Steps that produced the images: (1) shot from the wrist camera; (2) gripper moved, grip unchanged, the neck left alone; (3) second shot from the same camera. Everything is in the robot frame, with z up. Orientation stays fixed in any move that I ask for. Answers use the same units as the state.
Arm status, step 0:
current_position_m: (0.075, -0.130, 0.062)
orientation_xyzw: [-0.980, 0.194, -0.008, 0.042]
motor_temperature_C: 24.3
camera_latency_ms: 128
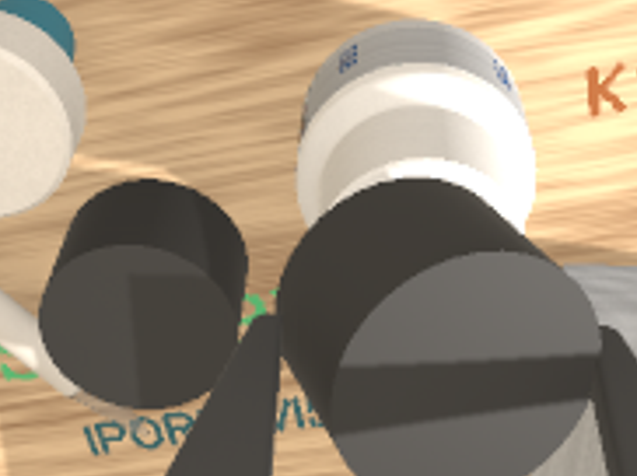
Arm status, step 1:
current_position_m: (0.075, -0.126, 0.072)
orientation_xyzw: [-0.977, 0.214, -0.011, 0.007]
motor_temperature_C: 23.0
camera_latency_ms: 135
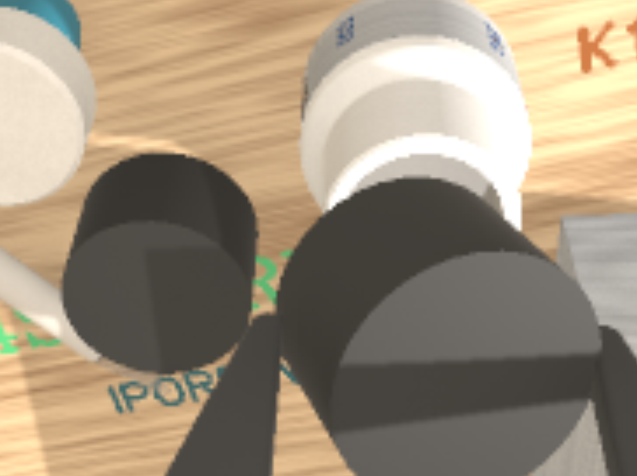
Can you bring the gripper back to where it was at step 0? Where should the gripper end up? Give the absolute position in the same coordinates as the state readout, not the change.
(0.075, -0.130, 0.062)
